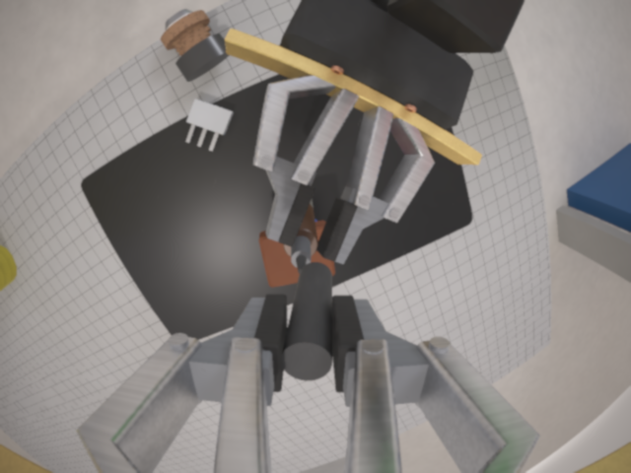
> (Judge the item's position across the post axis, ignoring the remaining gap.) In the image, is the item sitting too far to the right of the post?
Yes
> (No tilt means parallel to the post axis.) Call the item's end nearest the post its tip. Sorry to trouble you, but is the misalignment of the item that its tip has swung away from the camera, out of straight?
Yes
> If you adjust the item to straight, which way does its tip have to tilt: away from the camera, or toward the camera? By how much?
Toward the camera, 7 degrees
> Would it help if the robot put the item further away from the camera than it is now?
No
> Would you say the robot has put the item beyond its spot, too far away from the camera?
Yes
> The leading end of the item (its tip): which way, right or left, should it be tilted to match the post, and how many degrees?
Left, 5°
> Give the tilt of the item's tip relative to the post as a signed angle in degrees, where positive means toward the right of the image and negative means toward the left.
+5°
